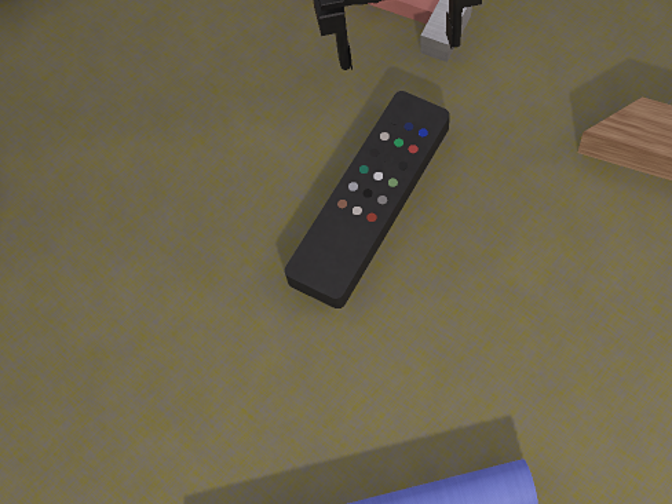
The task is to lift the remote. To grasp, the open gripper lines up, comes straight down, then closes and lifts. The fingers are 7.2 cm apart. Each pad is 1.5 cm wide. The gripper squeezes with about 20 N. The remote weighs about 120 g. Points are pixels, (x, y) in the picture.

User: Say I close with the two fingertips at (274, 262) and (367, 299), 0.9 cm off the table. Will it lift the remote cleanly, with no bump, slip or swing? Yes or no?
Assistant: Yes
